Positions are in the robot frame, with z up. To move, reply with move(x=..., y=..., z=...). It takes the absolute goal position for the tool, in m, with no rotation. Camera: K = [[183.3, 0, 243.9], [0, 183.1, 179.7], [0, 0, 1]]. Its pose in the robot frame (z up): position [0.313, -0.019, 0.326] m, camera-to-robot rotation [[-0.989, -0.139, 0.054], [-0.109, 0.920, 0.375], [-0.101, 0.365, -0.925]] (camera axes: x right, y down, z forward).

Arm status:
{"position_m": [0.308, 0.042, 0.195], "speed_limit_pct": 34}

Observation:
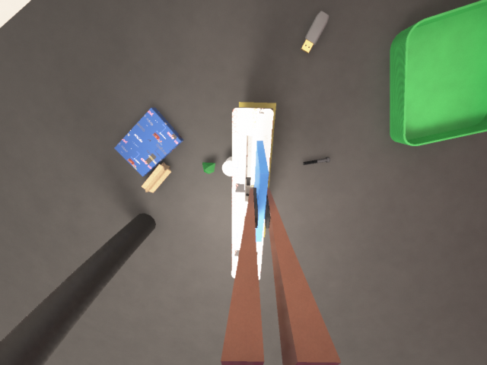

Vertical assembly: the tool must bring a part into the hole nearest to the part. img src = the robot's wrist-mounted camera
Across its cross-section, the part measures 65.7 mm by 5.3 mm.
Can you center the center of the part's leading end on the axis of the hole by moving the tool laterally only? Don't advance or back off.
move(x=0.317, y=0.043, z=0.195)

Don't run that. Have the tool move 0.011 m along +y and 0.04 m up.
move(x=0.308, y=0.053, z=0.235)
